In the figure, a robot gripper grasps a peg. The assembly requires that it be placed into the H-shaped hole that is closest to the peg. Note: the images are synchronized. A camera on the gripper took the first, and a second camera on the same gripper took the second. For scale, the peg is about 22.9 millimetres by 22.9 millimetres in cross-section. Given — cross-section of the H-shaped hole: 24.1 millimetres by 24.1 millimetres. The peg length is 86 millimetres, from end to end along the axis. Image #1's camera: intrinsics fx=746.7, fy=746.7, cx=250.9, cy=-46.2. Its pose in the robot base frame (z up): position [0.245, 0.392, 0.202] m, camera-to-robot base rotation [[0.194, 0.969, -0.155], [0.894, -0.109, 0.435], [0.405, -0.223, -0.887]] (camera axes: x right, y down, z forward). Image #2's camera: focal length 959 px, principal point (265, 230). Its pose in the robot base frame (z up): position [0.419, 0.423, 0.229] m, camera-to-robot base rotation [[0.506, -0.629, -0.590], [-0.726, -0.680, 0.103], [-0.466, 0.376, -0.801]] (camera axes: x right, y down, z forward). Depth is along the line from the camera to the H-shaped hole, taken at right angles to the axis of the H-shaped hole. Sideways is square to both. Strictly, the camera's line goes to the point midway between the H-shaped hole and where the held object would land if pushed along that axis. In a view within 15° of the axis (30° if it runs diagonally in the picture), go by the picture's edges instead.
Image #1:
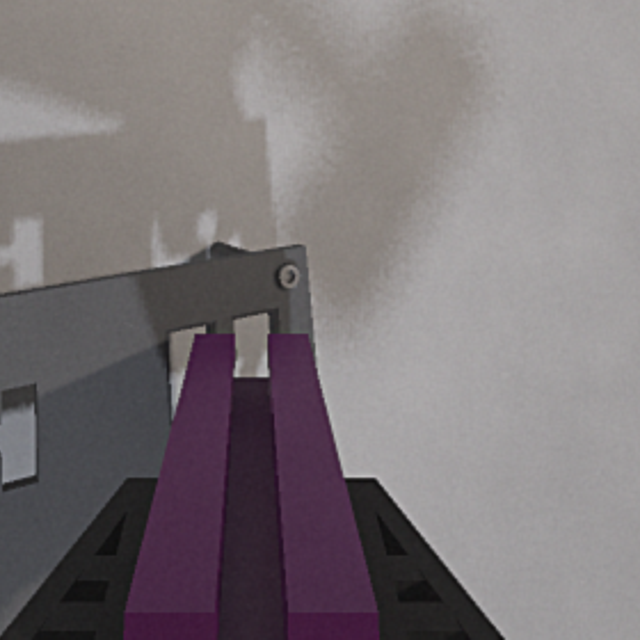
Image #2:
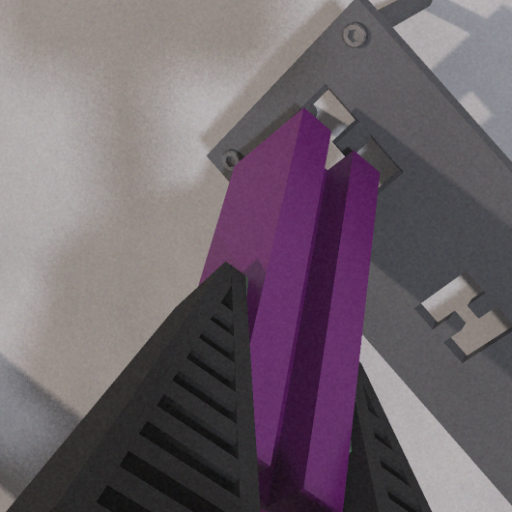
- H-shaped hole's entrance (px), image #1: (228, 385)
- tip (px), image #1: (251, 395)
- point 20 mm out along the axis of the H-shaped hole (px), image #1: (268, 416)
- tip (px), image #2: (306, 169)
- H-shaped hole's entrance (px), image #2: (327, 162)
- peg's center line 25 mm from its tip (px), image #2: (290, 243)
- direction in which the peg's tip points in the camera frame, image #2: [0.16, -0.65, 0.75]
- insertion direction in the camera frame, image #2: [0.47, -0.38, 0.80]
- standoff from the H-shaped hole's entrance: 8.5 mm
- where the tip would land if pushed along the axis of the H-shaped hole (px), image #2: (322, 157)
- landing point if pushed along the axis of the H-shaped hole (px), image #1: (235, 383)
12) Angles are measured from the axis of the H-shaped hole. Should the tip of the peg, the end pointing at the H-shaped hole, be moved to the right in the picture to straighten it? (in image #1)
No
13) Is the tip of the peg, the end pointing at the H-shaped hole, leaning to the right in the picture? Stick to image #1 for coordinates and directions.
Yes
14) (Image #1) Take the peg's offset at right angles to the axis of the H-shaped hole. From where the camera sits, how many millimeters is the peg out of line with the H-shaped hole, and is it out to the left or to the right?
1.6 mm, to the right
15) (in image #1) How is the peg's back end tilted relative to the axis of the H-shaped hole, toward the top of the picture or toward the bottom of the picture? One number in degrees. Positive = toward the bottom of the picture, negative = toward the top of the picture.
+2.4
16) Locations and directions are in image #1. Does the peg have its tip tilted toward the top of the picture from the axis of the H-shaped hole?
yes
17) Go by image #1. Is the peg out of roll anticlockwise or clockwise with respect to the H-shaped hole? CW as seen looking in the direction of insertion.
clockwise
